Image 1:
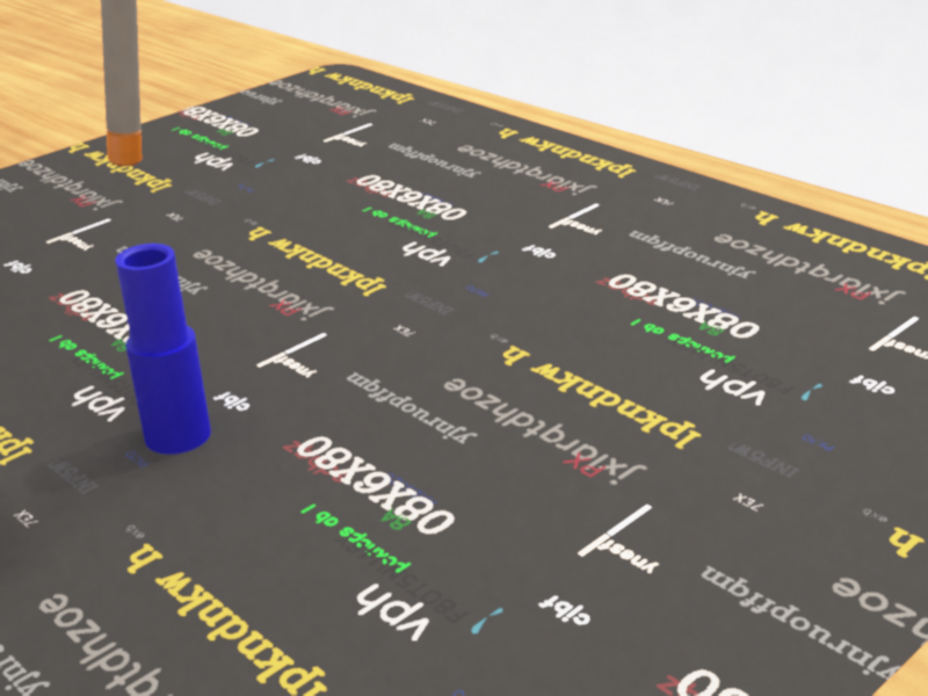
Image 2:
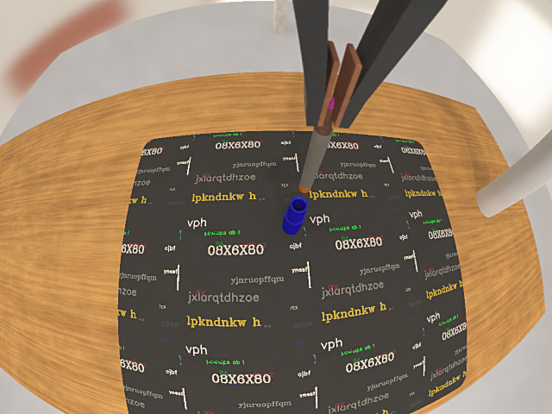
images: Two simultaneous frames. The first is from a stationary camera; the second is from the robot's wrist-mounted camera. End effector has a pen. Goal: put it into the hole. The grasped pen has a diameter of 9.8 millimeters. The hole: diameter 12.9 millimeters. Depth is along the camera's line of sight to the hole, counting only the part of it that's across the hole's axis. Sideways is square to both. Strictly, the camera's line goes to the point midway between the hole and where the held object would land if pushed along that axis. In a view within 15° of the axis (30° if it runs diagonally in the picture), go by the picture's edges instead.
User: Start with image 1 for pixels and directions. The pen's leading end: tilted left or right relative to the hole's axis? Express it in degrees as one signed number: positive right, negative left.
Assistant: -8
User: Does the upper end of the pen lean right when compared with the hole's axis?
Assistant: yes
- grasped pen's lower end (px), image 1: [124, 161]
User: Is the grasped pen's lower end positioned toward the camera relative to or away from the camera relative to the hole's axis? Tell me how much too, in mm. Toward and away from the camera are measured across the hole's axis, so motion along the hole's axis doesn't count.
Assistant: 1 mm toward
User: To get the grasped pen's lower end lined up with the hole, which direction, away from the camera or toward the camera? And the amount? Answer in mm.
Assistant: 1 mm away
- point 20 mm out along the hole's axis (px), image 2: [302, 195]
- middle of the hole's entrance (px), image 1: [144, 256]
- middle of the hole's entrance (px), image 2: [299, 204]
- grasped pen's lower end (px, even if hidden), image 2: [304, 187]
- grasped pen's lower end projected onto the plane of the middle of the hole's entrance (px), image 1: [142, 257]
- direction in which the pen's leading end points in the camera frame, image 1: [-0.09, 0.88, 0.47]
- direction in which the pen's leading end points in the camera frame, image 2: [0.00, 0.28, 0.96]
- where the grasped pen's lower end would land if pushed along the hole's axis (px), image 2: [299, 203]
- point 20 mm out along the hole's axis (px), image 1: [133, 196]
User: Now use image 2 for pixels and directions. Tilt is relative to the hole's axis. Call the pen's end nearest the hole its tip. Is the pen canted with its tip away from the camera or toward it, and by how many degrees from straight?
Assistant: Tip away from the camera, 8°
